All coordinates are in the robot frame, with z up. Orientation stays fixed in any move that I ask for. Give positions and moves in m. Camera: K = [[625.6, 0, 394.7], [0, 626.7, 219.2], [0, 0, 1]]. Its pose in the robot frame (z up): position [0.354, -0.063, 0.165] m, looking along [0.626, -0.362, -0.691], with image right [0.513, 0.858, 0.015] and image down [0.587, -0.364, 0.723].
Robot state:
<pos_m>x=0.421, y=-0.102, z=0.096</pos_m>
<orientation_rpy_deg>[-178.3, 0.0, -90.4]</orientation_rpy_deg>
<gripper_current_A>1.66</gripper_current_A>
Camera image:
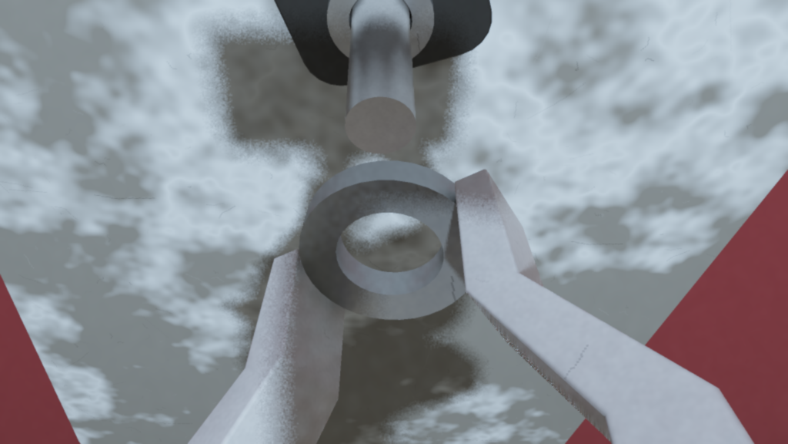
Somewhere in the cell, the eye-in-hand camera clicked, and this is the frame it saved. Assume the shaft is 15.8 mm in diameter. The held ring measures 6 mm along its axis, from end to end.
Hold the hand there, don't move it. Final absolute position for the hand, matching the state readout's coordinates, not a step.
x=0.421, y=-0.102, z=0.096

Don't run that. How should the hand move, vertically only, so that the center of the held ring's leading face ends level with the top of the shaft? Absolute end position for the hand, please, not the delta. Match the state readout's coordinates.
x=0.421, y=-0.102, z=0.056
